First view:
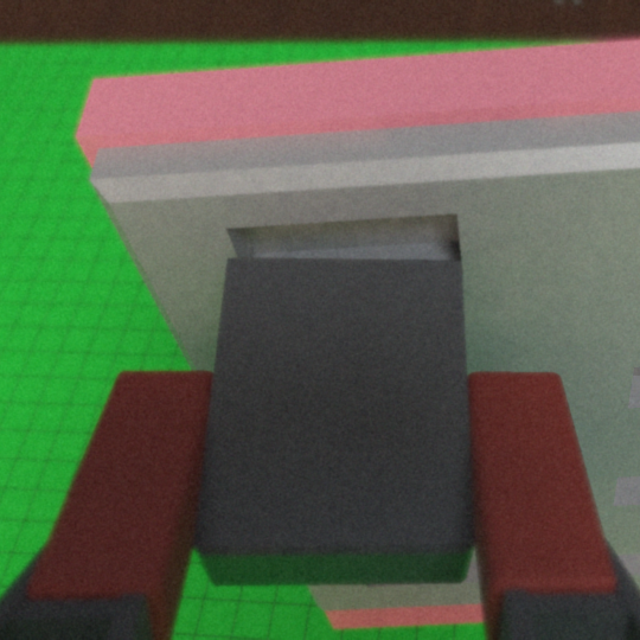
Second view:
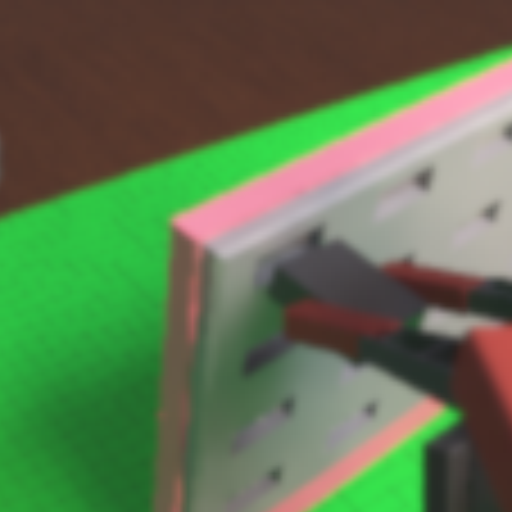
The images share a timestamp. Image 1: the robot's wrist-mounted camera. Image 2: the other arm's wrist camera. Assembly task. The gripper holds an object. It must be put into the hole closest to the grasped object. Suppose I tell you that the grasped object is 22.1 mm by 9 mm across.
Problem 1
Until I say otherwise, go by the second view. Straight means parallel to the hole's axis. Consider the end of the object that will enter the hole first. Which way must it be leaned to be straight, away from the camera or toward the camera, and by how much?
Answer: Away from the camera, 3°

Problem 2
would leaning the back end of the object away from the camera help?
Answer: no

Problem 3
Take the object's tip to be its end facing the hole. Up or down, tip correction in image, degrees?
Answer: Down 2°

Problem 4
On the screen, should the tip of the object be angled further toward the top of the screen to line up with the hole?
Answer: No

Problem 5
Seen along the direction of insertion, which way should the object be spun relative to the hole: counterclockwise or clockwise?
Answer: It should be spun counterclockwise.

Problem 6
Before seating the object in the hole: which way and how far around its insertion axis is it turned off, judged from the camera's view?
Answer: clockwise 8°

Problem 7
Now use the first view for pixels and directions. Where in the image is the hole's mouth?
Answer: (348, 252)

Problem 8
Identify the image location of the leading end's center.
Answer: (346, 282)

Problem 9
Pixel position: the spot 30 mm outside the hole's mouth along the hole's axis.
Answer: (332, 529)

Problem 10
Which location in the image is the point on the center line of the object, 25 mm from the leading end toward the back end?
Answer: (338, 524)

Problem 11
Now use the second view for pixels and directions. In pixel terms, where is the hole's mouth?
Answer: (289, 255)

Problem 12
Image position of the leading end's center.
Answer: (301, 264)

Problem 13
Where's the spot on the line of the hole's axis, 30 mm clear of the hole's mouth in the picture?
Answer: (386, 325)

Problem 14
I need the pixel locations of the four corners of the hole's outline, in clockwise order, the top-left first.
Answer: (256, 258), (326, 221), (320, 253), (252, 291)

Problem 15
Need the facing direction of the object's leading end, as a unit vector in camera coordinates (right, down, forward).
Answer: [-0.65, -0.55, 0.52]

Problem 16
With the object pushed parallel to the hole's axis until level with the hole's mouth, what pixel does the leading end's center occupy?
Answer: (289, 255)

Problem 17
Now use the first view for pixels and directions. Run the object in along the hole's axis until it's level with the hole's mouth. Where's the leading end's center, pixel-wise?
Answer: (348, 252)
